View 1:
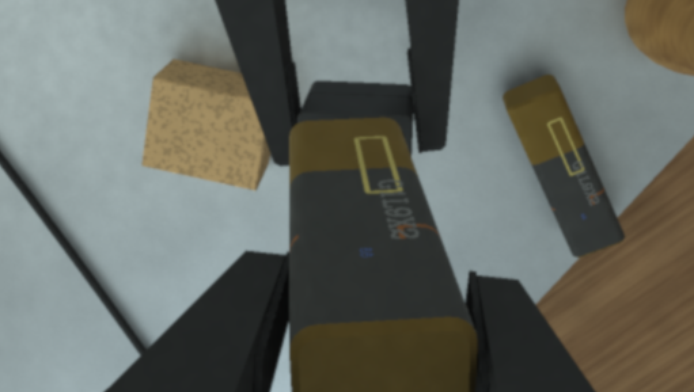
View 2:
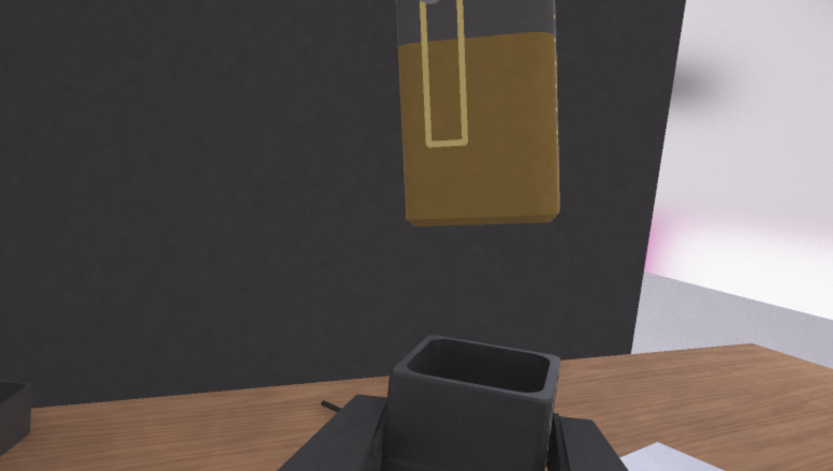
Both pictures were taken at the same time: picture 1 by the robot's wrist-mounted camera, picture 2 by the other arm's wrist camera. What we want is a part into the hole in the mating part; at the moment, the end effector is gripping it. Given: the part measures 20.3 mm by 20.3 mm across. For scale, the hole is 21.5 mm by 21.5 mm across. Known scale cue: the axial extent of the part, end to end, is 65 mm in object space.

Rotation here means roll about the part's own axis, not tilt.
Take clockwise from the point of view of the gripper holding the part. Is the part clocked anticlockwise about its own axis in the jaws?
Yes
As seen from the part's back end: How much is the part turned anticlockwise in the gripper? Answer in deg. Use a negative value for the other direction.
5
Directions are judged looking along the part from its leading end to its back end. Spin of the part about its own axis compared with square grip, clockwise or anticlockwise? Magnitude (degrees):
Clockwise, 5 degrees
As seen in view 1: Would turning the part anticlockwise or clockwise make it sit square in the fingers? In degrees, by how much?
Clockwise, 5 degrees
